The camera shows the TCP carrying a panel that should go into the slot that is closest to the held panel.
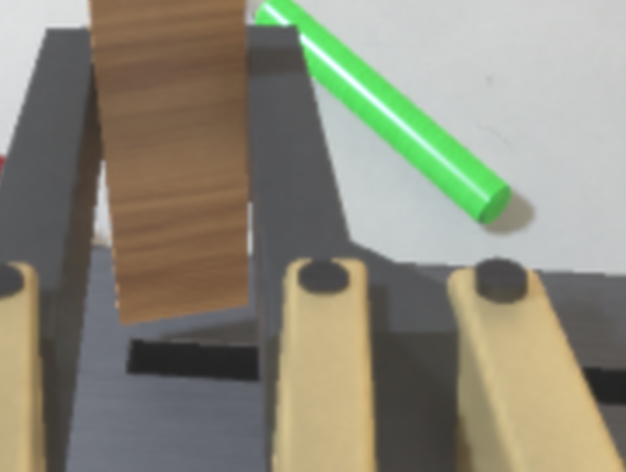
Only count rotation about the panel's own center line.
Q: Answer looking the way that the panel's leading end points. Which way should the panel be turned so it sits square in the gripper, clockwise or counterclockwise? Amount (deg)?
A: Clockwise, 9°
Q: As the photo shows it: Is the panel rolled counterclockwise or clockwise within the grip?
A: Counterclockwise
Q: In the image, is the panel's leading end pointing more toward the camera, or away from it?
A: Away
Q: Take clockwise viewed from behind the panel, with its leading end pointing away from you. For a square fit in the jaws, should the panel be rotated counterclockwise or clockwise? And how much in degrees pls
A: Clockwise, 9°
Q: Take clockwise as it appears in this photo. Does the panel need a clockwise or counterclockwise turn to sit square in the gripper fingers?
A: Clockwise
